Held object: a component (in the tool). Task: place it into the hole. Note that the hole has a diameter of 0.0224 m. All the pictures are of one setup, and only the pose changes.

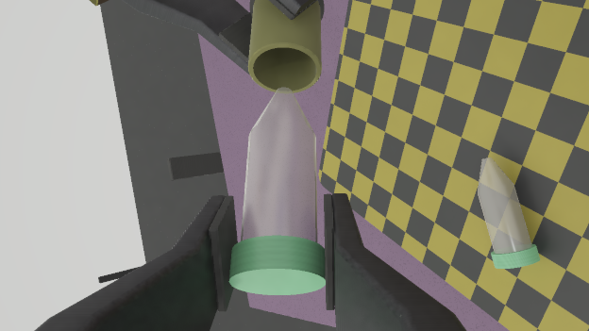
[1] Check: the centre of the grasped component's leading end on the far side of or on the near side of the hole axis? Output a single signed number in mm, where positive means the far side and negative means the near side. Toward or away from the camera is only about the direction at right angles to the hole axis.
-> 0.0

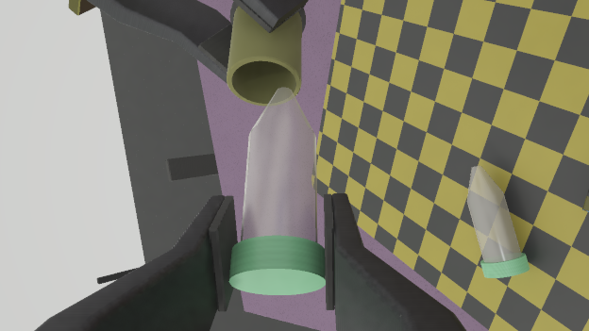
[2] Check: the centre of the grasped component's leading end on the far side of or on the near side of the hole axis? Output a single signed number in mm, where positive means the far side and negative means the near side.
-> -1.6

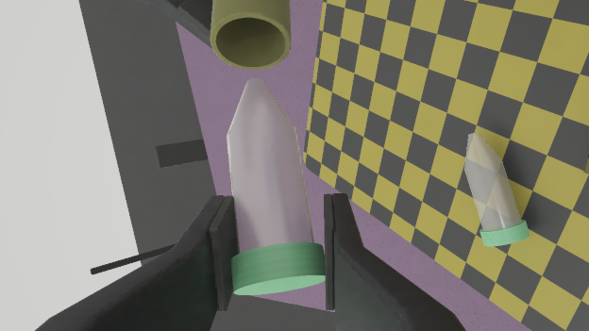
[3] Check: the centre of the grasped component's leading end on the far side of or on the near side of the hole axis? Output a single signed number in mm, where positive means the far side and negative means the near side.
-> 7.1

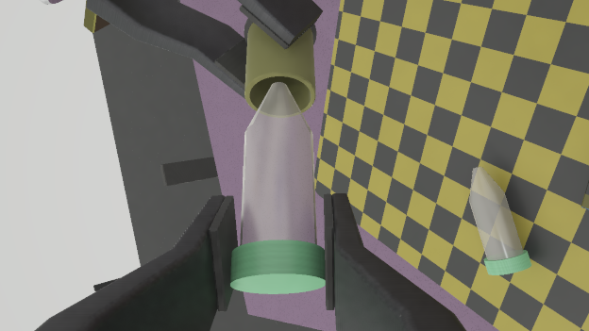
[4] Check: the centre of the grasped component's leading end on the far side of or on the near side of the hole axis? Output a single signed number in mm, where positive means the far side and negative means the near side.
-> -12.1

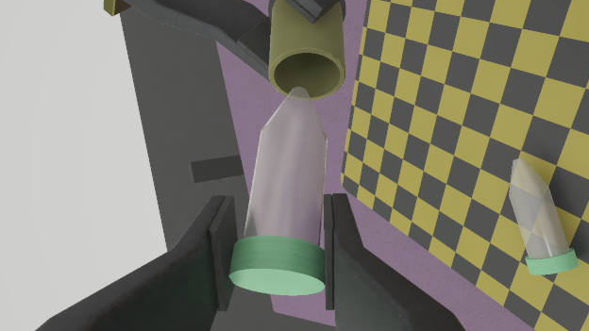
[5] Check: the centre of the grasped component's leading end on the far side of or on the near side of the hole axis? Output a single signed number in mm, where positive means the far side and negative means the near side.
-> 4.2

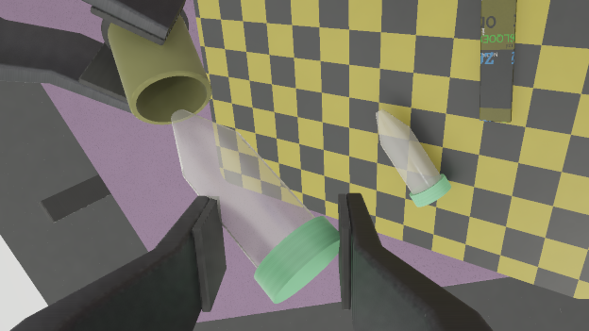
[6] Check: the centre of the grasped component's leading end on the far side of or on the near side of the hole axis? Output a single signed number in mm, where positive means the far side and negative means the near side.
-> 2.9

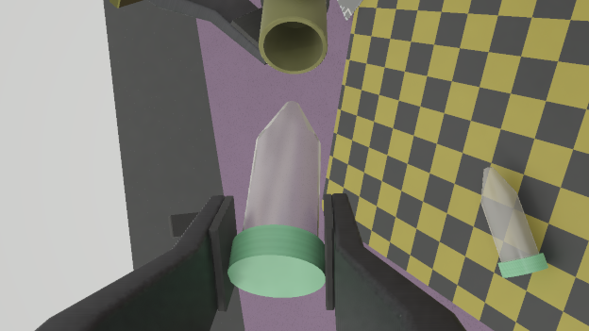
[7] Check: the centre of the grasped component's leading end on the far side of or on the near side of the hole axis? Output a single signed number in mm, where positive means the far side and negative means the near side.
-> 8.0

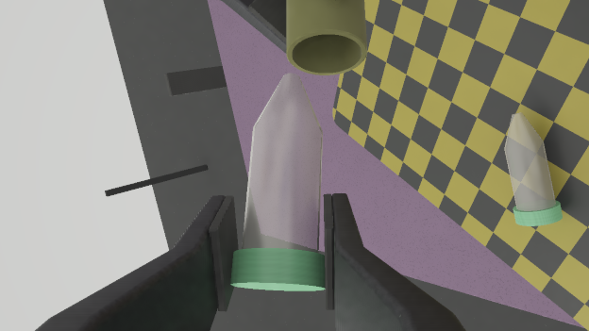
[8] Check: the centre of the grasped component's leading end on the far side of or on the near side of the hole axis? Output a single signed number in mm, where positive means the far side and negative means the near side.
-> 3.4
